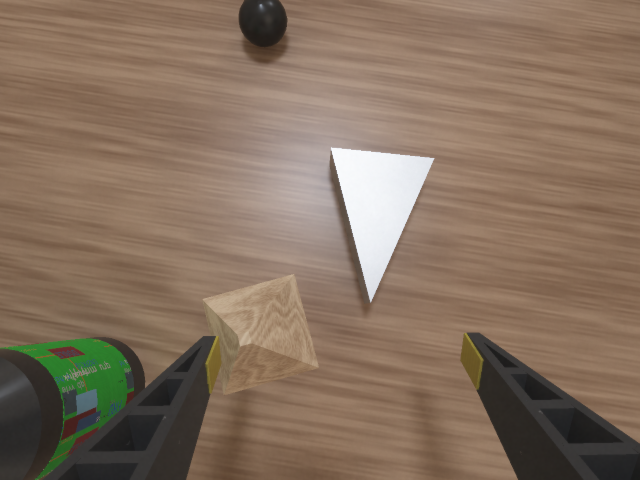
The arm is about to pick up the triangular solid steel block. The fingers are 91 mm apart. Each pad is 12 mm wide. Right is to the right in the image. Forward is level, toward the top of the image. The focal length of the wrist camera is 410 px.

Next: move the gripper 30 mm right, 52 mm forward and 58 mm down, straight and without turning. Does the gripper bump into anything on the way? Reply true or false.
false
